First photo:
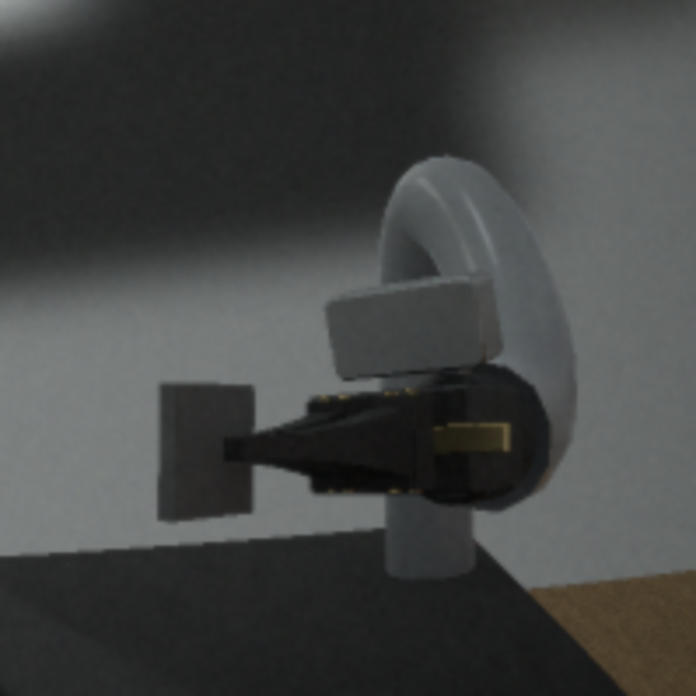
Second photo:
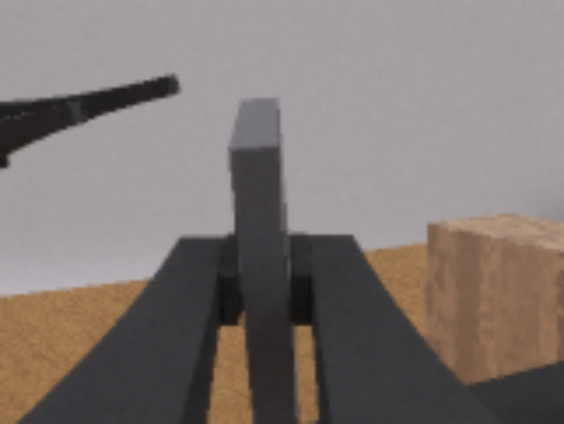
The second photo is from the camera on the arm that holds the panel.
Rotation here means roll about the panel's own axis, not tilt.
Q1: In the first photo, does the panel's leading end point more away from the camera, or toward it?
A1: toward

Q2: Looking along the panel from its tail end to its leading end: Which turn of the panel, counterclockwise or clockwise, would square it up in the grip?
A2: clockwise

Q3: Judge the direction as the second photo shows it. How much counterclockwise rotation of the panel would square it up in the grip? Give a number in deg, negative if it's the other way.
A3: -4
